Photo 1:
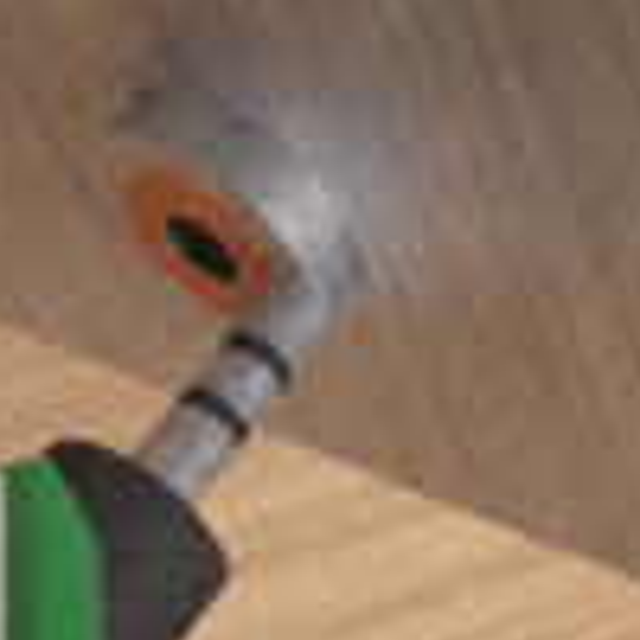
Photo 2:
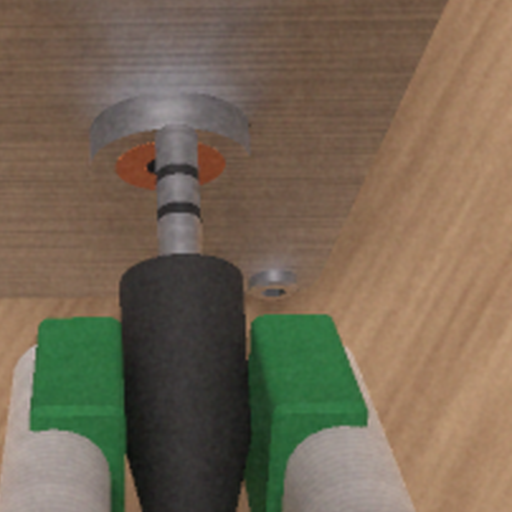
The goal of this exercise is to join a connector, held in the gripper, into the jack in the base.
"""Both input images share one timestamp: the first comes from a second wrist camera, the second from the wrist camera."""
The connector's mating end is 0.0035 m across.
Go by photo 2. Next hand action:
Tilt the connector's rear end 6 degrees away from the camera, pivoting on its tip. Shift the connector 0.6 mm left and 7.1 mm away from the camera. Then push it straight in.
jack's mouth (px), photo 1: [202, 248]
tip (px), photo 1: [310, 293]
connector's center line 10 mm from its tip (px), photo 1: [186, 451]
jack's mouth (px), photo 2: [170, 166]
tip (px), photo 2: [175, 130]
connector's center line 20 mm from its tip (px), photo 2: [183, 352]
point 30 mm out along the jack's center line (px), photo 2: [179, 499]
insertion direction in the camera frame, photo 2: [-0.01, -0.97, 0.25]
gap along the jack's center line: 0.3 mm
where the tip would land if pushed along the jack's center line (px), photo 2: [175, 127]
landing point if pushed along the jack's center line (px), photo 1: [313, 289]
